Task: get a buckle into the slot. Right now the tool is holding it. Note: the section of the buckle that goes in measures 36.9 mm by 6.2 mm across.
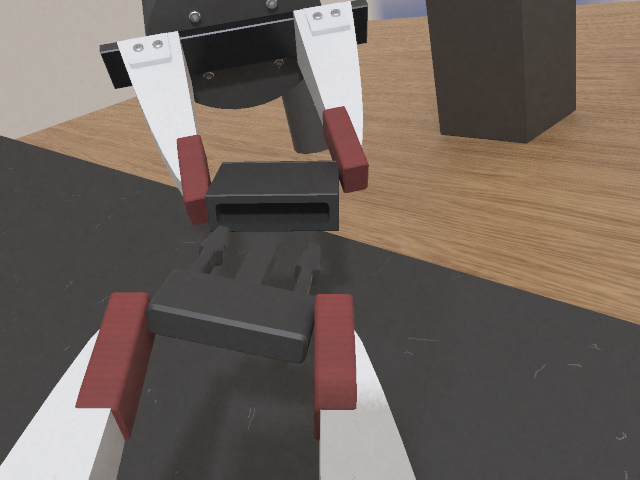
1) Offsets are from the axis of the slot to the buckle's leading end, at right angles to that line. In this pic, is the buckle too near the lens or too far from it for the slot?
Too far
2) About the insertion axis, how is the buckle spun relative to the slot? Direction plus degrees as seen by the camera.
CW 10°
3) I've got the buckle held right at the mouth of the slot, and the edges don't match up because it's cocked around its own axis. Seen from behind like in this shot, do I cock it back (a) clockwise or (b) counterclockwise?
b
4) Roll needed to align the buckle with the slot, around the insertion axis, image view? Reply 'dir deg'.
ccw 10
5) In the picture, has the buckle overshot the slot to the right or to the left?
It has overshot to the right.
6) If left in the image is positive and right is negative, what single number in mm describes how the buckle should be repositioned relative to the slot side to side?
+1.1 mm
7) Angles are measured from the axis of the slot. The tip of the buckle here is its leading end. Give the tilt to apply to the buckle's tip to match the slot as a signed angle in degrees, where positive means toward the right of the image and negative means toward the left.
-6°
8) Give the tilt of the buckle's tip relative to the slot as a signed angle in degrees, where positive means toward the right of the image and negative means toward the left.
+6°
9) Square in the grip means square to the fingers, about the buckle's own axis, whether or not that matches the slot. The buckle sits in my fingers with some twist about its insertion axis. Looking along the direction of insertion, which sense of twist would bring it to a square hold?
Counterclockwise
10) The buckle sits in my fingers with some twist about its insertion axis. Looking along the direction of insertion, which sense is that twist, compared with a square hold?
Clockwise
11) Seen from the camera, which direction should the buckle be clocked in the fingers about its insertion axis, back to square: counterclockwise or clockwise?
counterclockwise
